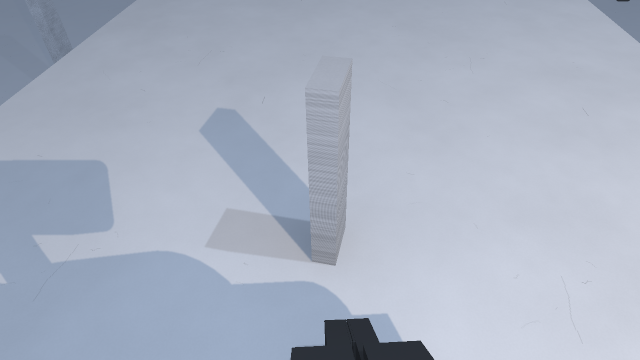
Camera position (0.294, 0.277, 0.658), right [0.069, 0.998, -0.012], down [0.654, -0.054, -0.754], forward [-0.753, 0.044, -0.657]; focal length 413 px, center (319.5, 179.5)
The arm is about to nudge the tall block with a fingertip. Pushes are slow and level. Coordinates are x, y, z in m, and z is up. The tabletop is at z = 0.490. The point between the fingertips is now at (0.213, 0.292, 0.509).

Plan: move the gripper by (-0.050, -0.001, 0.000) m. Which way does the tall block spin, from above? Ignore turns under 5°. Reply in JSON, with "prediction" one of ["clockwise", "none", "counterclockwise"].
{"prediction": "none"}
